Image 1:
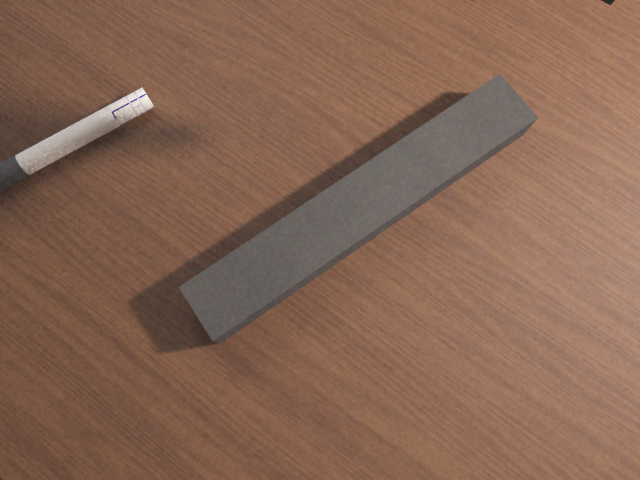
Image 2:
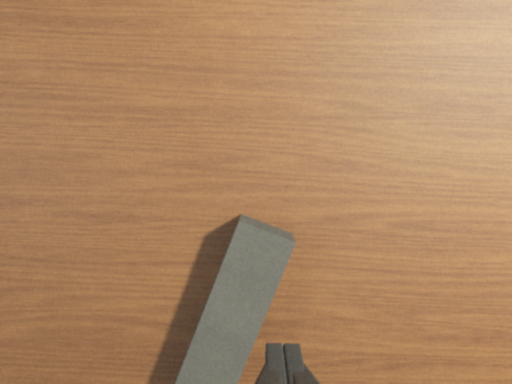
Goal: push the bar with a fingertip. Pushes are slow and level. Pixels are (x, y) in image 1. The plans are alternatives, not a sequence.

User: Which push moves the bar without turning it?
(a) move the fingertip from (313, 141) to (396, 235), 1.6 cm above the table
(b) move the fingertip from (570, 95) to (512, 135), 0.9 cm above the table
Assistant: (b)

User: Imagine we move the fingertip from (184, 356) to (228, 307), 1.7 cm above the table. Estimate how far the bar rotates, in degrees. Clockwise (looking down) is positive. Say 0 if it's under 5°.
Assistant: 0

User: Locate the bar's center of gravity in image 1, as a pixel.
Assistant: (363, 205)

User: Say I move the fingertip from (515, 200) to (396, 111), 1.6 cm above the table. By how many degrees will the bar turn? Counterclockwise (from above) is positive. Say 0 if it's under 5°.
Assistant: 28

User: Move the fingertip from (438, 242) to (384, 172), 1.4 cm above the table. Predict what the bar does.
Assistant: It slides, and turns counterclockwise by about 20° (seen from above).

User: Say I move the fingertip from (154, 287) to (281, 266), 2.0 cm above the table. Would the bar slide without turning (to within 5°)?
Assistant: No.

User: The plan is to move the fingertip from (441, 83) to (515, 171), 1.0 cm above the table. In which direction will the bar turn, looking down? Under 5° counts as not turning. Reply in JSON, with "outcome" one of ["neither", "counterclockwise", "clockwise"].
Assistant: {"outcome": "clockwise"}

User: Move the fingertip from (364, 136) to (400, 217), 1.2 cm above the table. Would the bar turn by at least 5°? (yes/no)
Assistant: yes

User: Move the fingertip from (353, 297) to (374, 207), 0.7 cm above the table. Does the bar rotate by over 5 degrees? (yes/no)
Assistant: no
